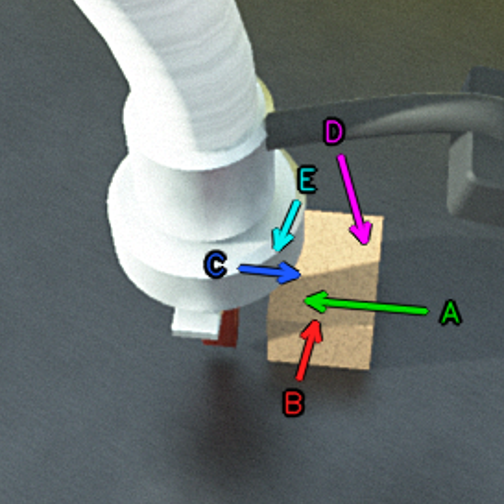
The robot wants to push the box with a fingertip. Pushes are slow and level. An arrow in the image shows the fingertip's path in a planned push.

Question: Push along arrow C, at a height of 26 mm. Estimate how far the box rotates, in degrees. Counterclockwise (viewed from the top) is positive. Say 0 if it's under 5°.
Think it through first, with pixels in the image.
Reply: The push goes from [241, 268] to [296, 274].
In the image, it goes mostly right.
The center of mass is at [325, 288]. Projected to the push's height, it's at [325, 279].
The push's line passes through the center of mass.
Pushing right, through the center of mass, slides it with almost no turn.
Answer: 0
